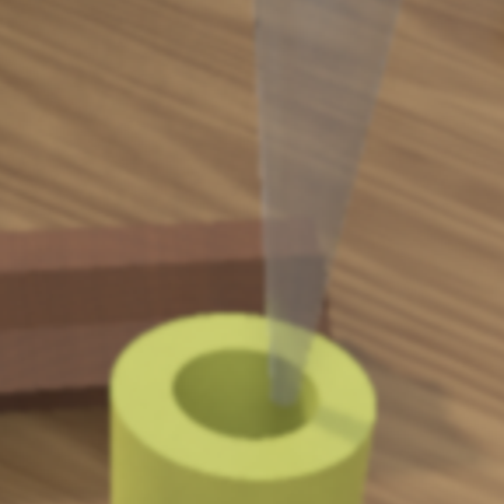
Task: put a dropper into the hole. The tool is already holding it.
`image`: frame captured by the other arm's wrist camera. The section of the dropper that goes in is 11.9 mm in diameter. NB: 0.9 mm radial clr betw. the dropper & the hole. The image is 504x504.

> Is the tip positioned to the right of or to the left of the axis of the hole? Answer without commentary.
right

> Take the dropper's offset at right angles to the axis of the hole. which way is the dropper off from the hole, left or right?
right

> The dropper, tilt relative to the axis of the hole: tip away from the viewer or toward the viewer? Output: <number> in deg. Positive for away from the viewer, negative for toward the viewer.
-3

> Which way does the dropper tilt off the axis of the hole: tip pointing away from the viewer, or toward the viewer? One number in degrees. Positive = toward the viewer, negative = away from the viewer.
3

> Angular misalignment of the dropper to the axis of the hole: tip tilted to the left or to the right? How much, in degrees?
0°
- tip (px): (284,397)
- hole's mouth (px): (246,392)
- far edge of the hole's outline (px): (251,349)
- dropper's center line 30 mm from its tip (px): (316,98)
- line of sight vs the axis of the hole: 51°
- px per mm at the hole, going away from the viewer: 6.7

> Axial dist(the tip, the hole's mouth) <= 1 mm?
yes
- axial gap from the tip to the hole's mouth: 0.2 mm
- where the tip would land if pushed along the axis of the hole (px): (283,399)
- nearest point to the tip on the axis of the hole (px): (246,391)
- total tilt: 3°
